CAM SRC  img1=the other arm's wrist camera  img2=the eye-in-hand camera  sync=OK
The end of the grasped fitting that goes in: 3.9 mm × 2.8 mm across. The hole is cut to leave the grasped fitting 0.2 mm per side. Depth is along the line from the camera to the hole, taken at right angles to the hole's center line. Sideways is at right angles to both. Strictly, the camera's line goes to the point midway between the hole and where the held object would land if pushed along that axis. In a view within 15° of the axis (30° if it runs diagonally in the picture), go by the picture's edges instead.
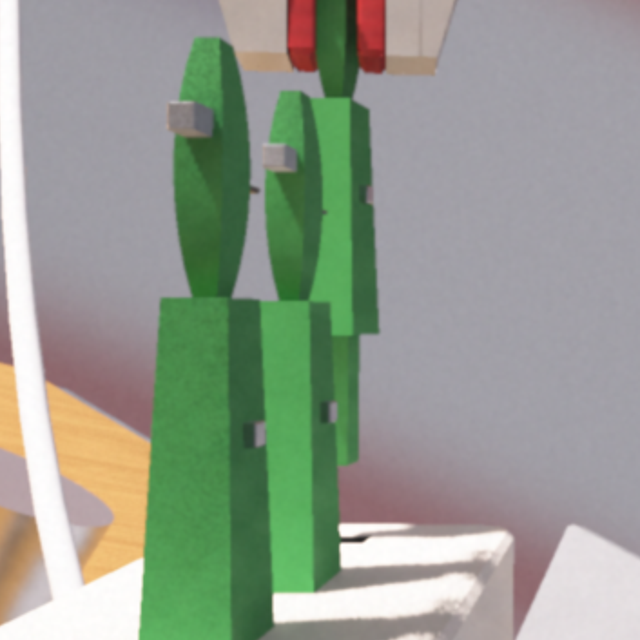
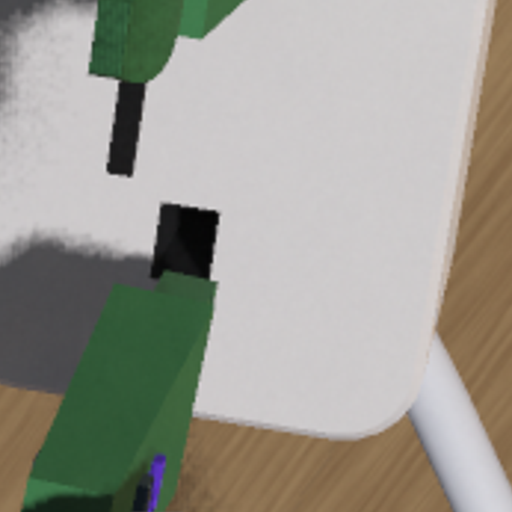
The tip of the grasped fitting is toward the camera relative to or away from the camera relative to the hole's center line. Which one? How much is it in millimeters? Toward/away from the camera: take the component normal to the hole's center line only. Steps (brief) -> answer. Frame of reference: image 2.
Image 2: tip at (184, 310), hole at (184, 245)
Image 1: tip at (335, 463), hole at (348, 539)
Let g be the gap along the axis, d the offset away from image 2's camera, and s the offset to the right in image 2
s ≈ 1.6 mm
In image 2 it looks 2.9 mm out along the axis: 0.37 g + 0.93 d - 0.01 s = 2.9
In image 1 it looks 6.0 mm out along the axis: 0.99 g + 0.12 d + 0.06 s = 6.0
Solving: g = 5.9 mm, d = 0.8 mm
Final answer: 0.8 mm away
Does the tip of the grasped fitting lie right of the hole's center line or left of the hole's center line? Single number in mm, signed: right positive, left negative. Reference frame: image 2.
1.6
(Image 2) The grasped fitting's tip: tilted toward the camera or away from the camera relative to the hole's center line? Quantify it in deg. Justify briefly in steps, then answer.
If it were straight, the grasped fitting would be seen about 23° from end-on
It's seen about 23° from end-on
Its tail end leans 23 - 23 = 0°
Final answer: 0 degrees
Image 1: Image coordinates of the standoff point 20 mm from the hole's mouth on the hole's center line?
(349, 284)
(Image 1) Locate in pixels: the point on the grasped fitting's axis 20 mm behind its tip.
(337, 211)
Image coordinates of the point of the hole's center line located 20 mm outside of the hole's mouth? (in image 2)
(104, 391)
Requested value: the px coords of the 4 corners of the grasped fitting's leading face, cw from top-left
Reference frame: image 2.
(165, 269), (219, 280), (204, 352), (150, 340)
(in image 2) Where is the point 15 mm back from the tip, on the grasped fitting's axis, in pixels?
(124, 429)
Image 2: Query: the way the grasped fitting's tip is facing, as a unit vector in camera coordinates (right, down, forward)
[-0.01, -0.15, 0.99]
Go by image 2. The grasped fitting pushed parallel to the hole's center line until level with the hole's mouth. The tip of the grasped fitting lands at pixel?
(204, 271)
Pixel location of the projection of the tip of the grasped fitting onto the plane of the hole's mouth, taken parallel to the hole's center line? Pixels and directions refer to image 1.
(335, 537)
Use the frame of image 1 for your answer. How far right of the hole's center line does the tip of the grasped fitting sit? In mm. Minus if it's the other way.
-1.0
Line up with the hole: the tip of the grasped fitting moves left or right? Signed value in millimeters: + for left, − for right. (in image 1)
-1.0
